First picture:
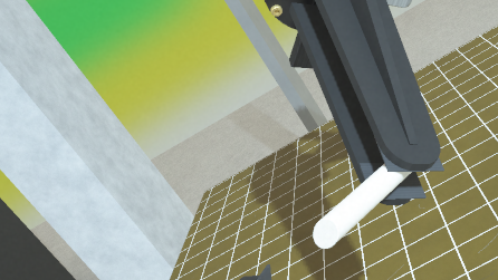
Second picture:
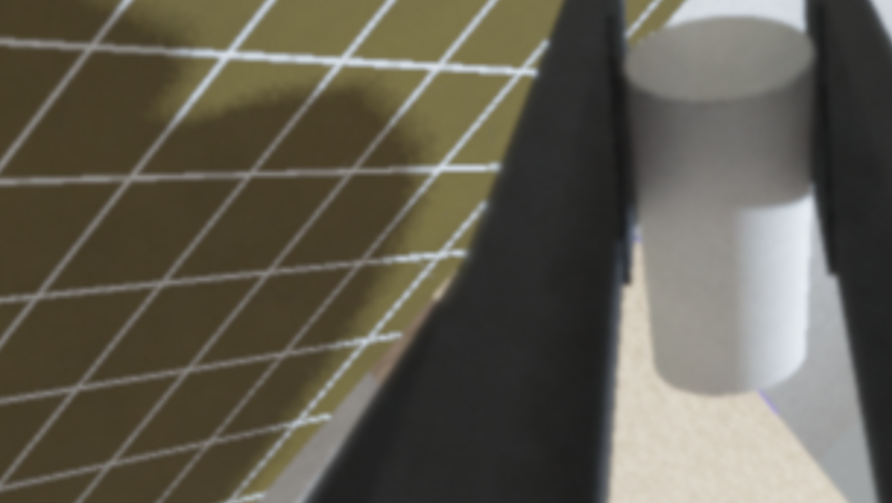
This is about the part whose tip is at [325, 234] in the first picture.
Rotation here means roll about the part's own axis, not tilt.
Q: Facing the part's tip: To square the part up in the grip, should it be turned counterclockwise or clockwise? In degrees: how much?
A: 5° counterclockwise

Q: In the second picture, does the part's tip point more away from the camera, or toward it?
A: Away

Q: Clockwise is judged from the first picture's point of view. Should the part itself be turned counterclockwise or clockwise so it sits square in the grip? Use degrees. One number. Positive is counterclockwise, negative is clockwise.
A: 5

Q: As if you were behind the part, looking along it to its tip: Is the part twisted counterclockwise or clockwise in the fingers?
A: Counterclockwise

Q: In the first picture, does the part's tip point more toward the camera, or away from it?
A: Toward
